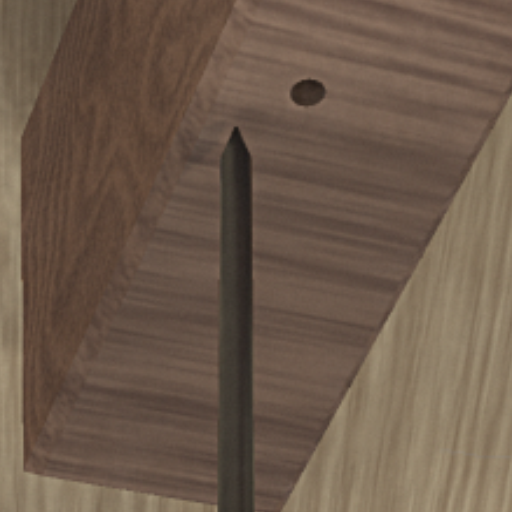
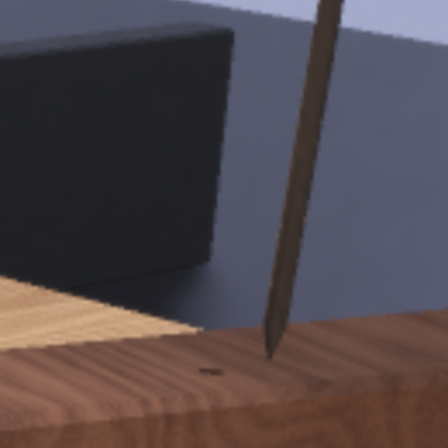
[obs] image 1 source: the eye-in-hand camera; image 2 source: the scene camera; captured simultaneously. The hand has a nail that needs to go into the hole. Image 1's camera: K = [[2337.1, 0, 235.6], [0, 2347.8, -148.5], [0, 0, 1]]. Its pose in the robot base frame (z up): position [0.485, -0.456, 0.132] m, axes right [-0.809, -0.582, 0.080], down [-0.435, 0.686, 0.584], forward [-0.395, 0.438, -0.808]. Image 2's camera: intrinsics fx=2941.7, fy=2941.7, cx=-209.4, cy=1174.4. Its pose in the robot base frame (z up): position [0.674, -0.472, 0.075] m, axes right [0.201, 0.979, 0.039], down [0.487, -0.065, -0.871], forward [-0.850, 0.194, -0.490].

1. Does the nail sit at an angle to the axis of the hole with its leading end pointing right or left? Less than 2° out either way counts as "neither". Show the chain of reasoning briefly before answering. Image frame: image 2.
Leading end at (268, 360)
30 mm back along its center line: (326, 27)
If it were straight, that would be at (308, 22)
The difference has a component of 18.0 px right
At about 11.34 px/mm, that's 18.0 / 11.34 = 1.6 mm
Its tail end leans asin(1.6 / 30) = 3° that way, so its leading end points left
=> left
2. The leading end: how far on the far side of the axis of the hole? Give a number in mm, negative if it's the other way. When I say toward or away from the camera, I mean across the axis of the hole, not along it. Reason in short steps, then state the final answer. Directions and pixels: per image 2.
Image 2: leading end at (268, 360), hole at (212, 371)
Image 1: leading end at (236, 128), hole at (307, 92)
Let g be the gap along the axis, d the offset away from image 2's camera, and s the offset to the right in image 2
s ≈ 5.2 mm
In image 2 it looks 1.4 mm out along the axis: 0.97 g + 0.24 d = 1.4
In image 1 it looks 1.7 mm out along the axis: 0.67 g + 0.67 d + 0.32 s = 1.7
Solving: g = 1.9 mm, d = -1.8 mm
=> -1.8
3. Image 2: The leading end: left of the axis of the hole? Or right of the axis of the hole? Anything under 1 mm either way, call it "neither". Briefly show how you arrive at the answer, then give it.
Leading end at (268, 360), hole at (212, 371)
Gap along the axis ≈ 1.9 mm
Pushed straight in, it lands at (266, 380)
Its miss has a component of 54.8 px right
Scale that way ≈ 10.6 px/mm
Offset = 54.8 / 10.6 = 5.2 mm
=> right
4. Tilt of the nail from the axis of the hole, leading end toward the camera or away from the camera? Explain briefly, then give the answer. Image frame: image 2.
Leading end at (268, 360)
30 mm back along its center line: (326, 27)
If it were straight, that would be at (308, 22)
The difference has a component of 3.1 px toward the camera
At about 1.59 px/mm, that's 3.1 / 1.59 = 1.9 mm
Its tail end leans asin(1.9 / 30) = 4° that way, so its leading end points away from the camera
=> away
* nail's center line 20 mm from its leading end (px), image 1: (236, 333)
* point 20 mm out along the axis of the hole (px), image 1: (339, 297)
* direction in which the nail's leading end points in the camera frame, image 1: [0.00, -0.57, 0.82]
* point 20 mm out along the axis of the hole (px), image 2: (236, 153)
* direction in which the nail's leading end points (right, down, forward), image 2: [-0.08, 0.83, 0.55]
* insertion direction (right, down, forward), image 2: [-0.04, 0.87, 0.49]
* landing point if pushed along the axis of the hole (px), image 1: (233, 110)
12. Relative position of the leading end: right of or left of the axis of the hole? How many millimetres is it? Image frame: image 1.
5.5 mm left
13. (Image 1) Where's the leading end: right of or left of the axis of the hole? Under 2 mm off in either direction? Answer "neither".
left
